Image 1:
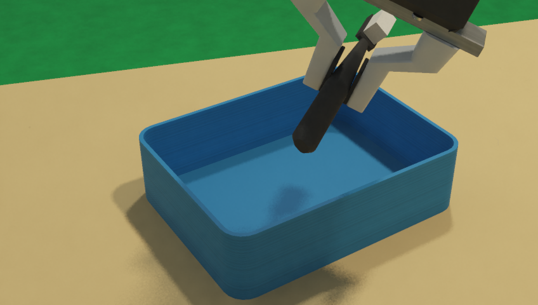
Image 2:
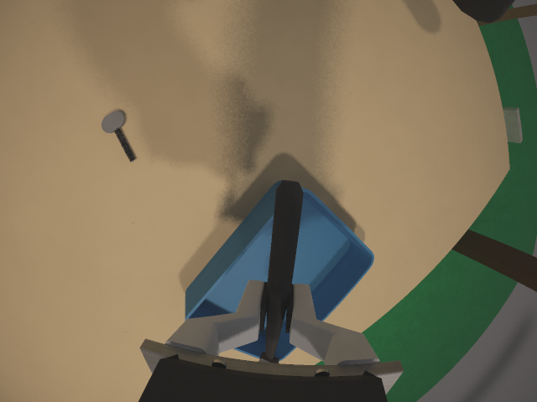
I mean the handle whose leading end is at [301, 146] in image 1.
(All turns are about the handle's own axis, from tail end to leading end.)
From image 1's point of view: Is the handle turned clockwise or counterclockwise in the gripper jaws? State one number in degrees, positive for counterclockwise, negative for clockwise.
-25
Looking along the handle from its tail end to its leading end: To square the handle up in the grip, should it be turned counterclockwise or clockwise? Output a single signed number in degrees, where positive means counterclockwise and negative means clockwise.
-25
